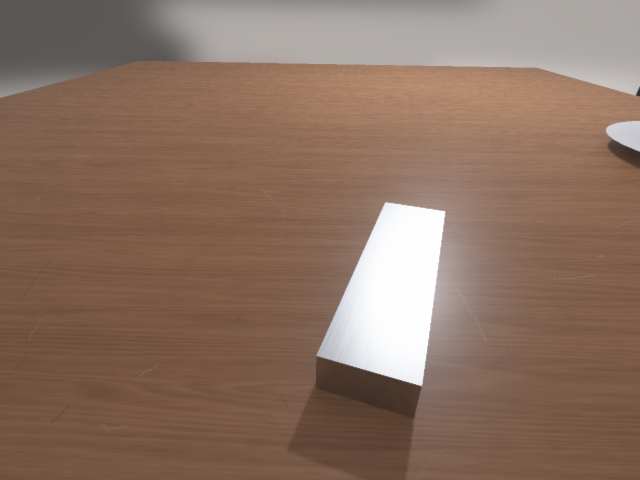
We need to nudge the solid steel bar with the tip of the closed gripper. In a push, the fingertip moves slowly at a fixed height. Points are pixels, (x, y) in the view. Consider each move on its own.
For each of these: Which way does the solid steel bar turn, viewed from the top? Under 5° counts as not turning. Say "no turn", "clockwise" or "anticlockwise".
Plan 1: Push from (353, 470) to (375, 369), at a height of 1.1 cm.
no turn
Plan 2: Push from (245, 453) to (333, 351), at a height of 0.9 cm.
no turn
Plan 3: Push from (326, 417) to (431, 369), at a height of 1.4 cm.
anticlockwise
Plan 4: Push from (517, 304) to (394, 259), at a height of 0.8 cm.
anticlockwise
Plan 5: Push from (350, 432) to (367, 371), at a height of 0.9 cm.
no turn
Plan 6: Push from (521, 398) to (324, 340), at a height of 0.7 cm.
clockwise
